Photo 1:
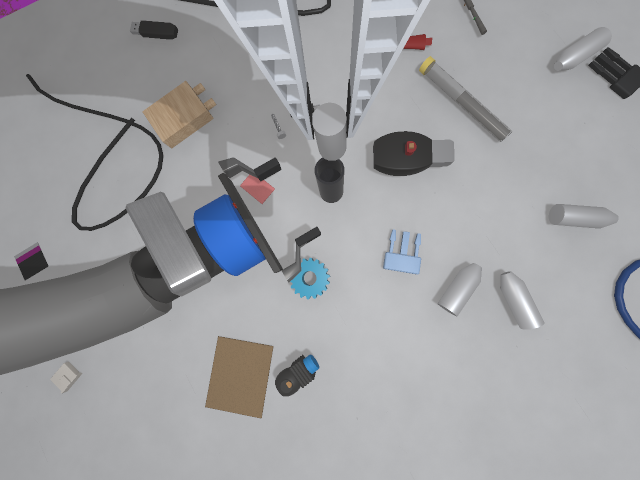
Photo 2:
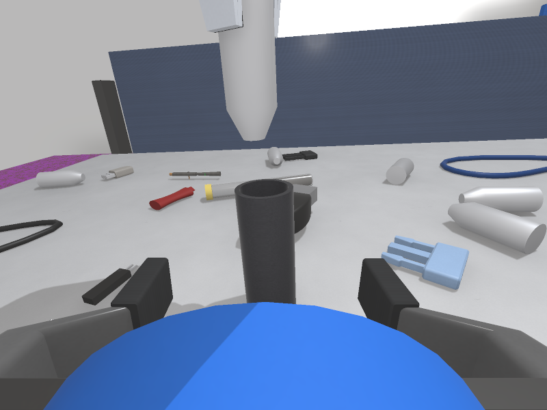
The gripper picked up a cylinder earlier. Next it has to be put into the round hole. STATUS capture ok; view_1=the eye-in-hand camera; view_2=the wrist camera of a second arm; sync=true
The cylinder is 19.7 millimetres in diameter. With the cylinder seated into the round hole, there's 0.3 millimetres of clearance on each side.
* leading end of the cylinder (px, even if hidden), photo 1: (333, 153)
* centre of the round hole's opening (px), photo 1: (329, 170)
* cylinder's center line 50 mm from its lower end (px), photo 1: (329, 119)
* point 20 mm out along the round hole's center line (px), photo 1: (328, 160)
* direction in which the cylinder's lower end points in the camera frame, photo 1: [0.09, 0.09, 0.99]
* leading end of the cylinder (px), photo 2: (254, 138)
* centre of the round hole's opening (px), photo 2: (263, 187)
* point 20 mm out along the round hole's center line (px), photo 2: (260, 139)
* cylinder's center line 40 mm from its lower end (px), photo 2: (245, 22)
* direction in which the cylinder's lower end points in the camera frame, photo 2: [0.05, 0.91, 0.41]
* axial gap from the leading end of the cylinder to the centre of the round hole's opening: 19 mm
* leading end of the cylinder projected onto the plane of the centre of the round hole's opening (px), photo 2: (257, 183)
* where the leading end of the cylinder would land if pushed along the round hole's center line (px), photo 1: (333, 163)
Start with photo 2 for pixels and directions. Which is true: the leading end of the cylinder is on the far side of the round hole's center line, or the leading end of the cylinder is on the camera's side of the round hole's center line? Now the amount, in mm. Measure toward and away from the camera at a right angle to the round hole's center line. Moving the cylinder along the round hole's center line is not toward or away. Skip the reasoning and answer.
far side, 6 mm
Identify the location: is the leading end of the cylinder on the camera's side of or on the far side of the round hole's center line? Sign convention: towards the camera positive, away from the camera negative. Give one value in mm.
-6
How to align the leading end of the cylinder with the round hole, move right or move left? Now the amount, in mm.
right, 3 mm
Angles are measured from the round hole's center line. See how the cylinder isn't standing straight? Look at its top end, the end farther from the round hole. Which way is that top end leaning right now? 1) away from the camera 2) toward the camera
2
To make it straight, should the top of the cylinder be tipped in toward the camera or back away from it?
It should be tipped 2 degrees back away from the camera.
